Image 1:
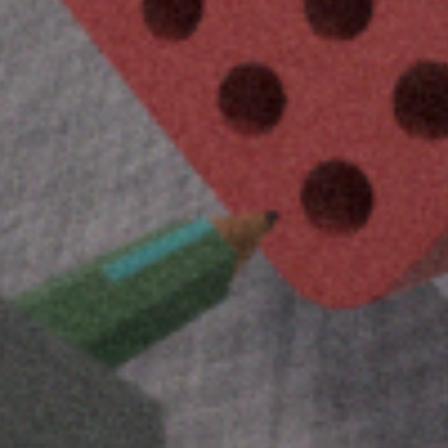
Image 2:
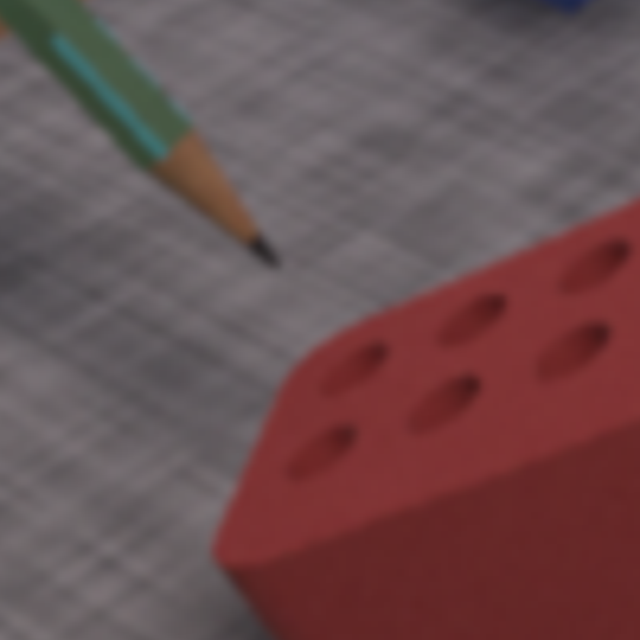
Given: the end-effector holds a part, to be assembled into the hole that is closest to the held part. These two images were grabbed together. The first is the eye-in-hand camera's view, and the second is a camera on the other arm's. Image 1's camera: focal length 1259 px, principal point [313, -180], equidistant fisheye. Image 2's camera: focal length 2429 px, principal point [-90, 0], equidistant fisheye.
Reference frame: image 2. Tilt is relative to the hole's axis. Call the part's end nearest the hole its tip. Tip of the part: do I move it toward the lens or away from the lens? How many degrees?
Away from the lens, 7°

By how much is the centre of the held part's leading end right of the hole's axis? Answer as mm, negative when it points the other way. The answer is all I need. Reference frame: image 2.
0

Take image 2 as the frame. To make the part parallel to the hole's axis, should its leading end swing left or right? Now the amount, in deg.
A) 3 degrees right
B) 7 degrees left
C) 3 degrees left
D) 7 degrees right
B

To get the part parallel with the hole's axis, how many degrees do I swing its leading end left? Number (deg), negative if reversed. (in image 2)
+7
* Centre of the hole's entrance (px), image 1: [336, 198]
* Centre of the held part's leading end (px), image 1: [275, 214]
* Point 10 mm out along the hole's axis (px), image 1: [302, 204]
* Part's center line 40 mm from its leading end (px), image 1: [108, 309]
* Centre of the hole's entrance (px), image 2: [354, 369]
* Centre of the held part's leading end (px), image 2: [278, 267]
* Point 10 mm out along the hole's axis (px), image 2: [313, 312]
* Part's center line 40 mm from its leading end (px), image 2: [71, 43]
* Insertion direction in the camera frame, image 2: [0.59, 0.79, 0.17]
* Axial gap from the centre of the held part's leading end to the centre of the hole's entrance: 18 mm
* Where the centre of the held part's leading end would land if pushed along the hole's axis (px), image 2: [350, 369]
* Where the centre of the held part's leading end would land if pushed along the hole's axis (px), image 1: [338, 203]
